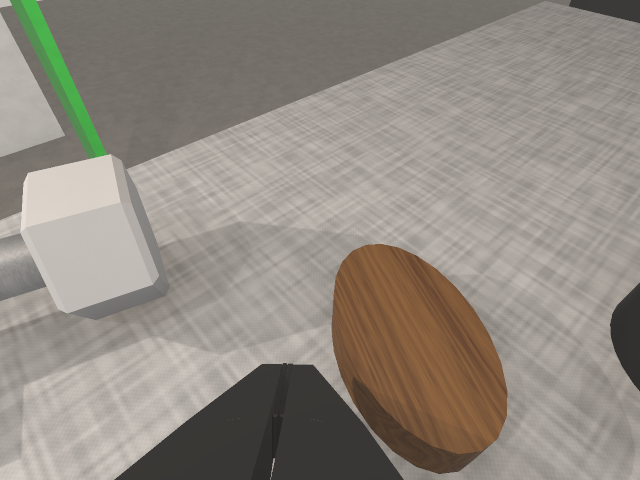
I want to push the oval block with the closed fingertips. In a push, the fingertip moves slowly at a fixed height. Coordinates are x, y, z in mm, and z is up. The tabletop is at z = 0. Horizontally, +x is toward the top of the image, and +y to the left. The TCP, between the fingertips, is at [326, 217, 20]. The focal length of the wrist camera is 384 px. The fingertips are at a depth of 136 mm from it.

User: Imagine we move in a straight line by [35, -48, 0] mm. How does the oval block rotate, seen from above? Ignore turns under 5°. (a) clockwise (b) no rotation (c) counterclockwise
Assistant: a

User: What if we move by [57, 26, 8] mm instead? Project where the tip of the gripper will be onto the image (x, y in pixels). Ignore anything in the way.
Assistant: [235, 244]

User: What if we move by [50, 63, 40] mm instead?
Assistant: [118, 200]

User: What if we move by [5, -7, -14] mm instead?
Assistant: [307, 382]

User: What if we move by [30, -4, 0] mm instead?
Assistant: [300, 309]

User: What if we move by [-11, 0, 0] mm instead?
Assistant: [285, 413]
